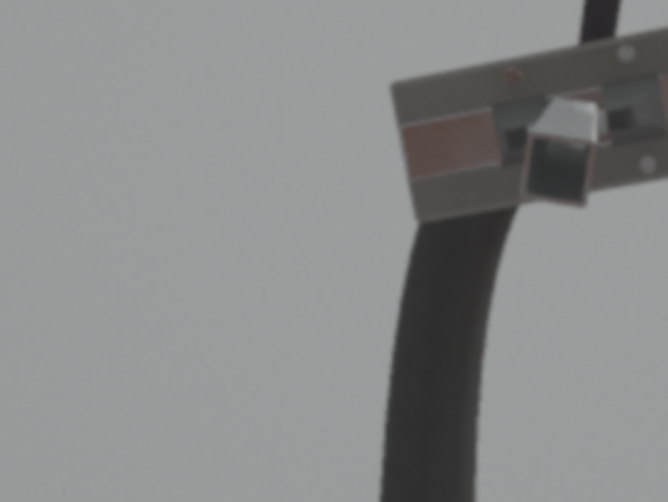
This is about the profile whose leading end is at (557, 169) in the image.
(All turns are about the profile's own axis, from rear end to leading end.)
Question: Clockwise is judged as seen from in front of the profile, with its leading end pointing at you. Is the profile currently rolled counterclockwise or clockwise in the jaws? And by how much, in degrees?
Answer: 19° clockwise
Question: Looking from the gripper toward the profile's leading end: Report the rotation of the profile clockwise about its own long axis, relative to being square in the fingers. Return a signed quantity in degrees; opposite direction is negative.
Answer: -19
